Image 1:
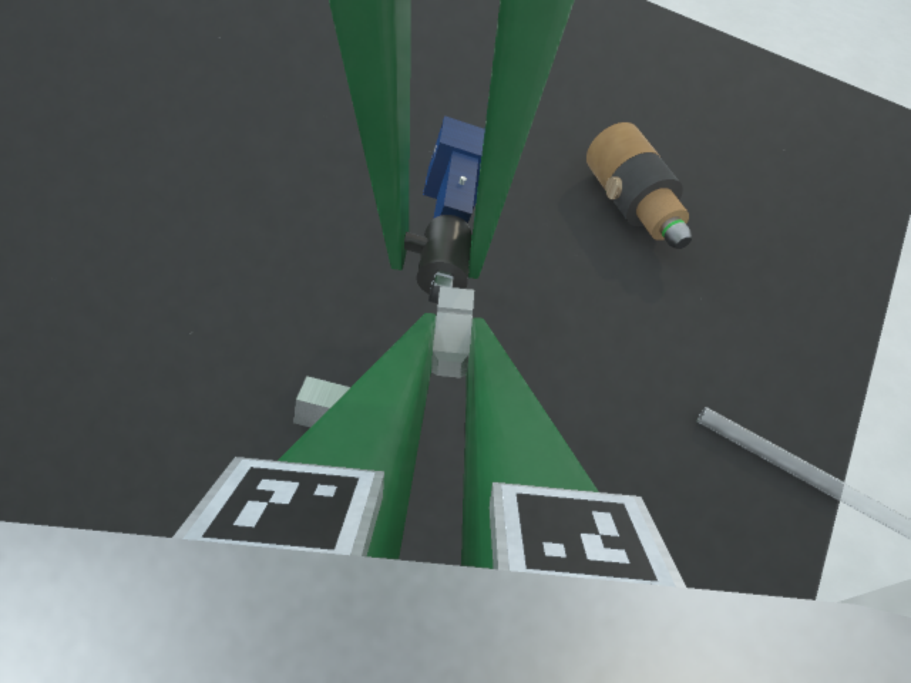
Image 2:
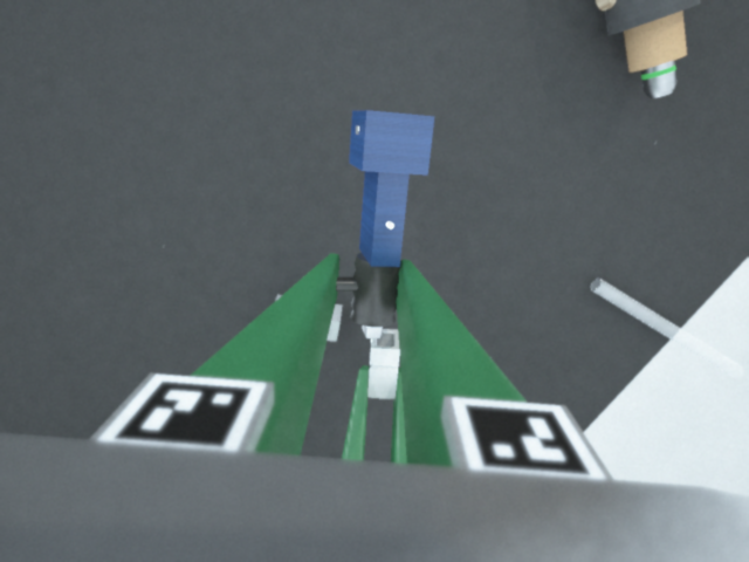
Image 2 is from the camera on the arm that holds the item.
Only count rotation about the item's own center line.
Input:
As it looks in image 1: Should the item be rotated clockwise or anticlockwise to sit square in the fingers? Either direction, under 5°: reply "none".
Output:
Anticlockwise
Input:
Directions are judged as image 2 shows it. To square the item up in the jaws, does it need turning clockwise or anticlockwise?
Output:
Clockwise
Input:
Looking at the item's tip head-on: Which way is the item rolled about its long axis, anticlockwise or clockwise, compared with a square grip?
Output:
Clockwise
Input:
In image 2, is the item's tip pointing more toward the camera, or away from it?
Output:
Away
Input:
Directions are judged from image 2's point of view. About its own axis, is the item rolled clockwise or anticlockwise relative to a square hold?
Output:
Anticlockwise
